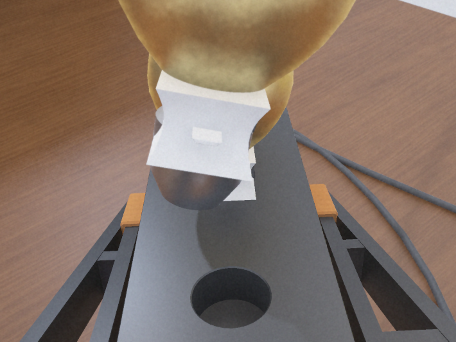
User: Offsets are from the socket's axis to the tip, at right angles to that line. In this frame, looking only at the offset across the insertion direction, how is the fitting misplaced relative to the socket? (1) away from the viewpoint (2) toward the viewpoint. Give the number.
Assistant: 1
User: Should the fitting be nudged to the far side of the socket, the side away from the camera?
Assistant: No
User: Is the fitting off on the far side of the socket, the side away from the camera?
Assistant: Yes
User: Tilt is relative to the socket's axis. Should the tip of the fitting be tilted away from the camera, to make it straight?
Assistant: Yes
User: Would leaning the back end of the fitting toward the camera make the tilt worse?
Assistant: No
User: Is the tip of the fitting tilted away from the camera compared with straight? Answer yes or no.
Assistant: no
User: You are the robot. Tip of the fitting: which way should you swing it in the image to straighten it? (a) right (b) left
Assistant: a
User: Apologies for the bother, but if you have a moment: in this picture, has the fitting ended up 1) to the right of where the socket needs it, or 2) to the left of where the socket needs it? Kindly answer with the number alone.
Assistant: 2
